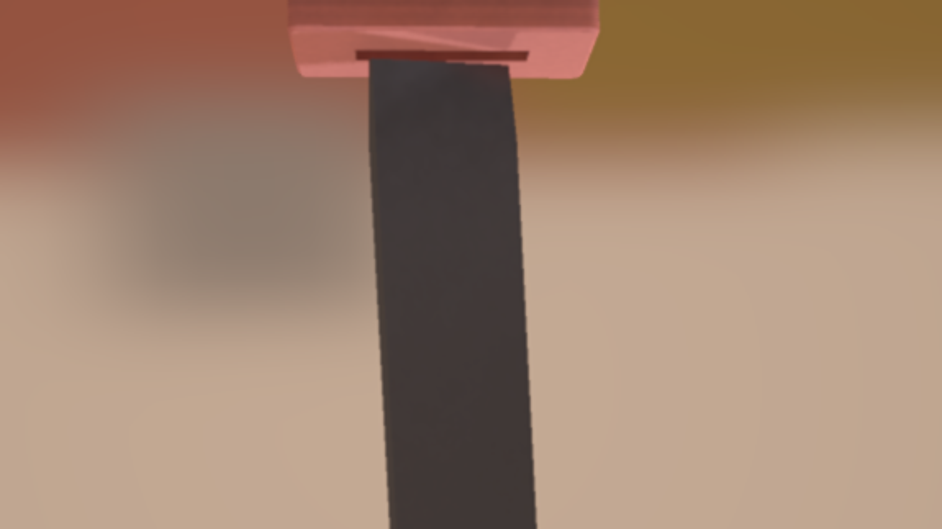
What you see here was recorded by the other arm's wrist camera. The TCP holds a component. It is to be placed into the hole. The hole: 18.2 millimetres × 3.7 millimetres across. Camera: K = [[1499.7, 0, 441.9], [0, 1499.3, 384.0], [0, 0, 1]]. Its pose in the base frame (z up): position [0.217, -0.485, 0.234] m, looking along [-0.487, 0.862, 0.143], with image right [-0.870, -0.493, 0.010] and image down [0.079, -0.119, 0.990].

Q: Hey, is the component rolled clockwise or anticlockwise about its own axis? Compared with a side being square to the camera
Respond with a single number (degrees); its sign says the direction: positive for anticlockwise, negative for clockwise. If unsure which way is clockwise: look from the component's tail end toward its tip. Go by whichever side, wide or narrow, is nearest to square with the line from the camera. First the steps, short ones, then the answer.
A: Across its tip, its midline runs from (370, 59) to (506, 65)
Square to the camera, that would run from (363, 66) to (516, 58)
So it's rolled about 27° clockwise
Answer: -27

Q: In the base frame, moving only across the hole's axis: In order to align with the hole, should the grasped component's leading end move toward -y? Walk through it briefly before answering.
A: Move to the right ≈ 0.2 mm, along [-0.87, -0.49, 0.01]
Move away from the viewer ≈ 4.4 mm, along [-0.48, 0.85, 0.22]
y: 0.2 × -0.49 + 4.4 × 0.85 = 3.6 mm
Answer: no

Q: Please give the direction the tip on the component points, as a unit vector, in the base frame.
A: [-0.02, 0.12, -0.99]

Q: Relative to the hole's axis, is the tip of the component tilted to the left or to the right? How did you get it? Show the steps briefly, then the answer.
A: Tip at (440, 62)
30 mm back along its center line: (455, 354)
If it were straight, that would be at (440, 353)
The difference has a component of 15.0 px to the right
At about 9.81 px/mm, that's 15.0 / 9.81 = 1.5 mm
Its tail end leans asin(1.5 / 30) = 3° that way, so its tip points to the left
Answer: left

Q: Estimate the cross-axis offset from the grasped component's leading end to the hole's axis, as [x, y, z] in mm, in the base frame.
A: [-2.3, 3.7, 1.0]

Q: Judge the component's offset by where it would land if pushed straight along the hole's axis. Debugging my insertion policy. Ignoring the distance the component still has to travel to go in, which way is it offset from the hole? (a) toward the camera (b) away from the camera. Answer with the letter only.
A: a

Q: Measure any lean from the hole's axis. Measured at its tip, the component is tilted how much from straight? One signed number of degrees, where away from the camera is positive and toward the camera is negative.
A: -6°

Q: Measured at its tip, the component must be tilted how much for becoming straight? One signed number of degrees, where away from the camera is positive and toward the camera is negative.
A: +6°

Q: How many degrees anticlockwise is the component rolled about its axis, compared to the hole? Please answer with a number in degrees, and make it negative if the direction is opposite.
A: -26
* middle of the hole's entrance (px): (441, 55)
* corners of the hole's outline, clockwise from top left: (354, 50), (529, 50), (526, 61), (356, 60)
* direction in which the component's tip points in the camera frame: [-0.05, -1.00, -0.02]
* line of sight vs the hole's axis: 73°
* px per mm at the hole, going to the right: 9.5
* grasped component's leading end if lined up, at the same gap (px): (442, 74)
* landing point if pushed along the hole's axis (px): (440, 42)
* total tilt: 7°
